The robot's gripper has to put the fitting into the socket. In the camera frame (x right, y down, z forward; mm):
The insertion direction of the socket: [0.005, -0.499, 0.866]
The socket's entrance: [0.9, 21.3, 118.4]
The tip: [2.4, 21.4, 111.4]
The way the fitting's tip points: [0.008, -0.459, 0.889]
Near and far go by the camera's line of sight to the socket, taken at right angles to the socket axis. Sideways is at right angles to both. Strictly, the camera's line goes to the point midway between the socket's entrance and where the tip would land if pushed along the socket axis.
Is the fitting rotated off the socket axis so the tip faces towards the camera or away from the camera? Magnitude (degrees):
3° away
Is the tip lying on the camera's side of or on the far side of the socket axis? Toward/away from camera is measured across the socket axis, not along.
Camera's side
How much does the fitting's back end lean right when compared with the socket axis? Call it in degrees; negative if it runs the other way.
0
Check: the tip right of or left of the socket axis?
Right
